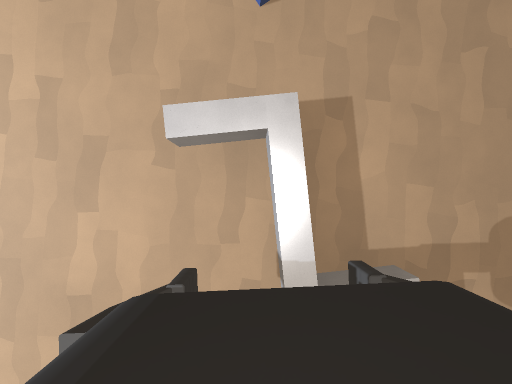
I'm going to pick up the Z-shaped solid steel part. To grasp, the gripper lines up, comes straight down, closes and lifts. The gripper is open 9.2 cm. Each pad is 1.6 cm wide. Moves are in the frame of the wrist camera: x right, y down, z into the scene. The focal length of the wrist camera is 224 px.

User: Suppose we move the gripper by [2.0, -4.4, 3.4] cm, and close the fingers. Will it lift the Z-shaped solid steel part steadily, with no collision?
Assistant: Yes.

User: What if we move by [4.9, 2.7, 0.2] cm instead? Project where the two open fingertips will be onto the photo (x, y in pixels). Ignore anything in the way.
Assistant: [278, 325] and [426, 318]
